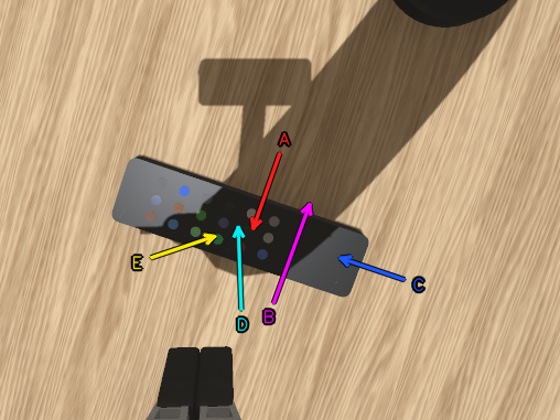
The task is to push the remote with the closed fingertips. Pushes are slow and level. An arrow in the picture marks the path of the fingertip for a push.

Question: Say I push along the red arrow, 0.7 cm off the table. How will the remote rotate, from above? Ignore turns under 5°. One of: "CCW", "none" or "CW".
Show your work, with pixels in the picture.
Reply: The push goes from (279, 153) to (253, 228).
In the picture, it goes mostly down.
The center of mass is at (239, 225).
The push's line passes right of the center of mass.
Pushing down, right of the center of mass, turns it clockwise.
Answer: CW
